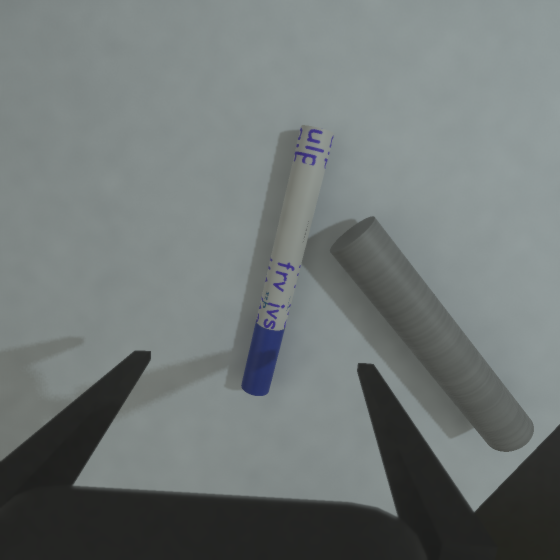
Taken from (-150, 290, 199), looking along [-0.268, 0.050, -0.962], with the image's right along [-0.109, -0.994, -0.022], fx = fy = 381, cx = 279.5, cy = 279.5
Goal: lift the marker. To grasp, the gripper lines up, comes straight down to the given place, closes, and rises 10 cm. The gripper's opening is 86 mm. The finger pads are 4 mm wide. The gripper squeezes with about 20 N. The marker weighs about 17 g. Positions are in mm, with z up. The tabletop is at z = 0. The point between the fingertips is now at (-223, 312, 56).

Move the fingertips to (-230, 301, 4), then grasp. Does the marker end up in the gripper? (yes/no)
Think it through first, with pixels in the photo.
Open fingertips: (205, 321) and (361, 329)
Their height above the table: 4 mm
Way in: clear.
The fingers overlap it by 12 mm from their tips.
Width at the pads: 16 mm
Once gripped, the pads press on it head-on.
Weight: about 17 g
Center of mass: (283, 271), 31 mm horizontally from the middle of where it's gripped
The pads can hold that.
Answer: yes
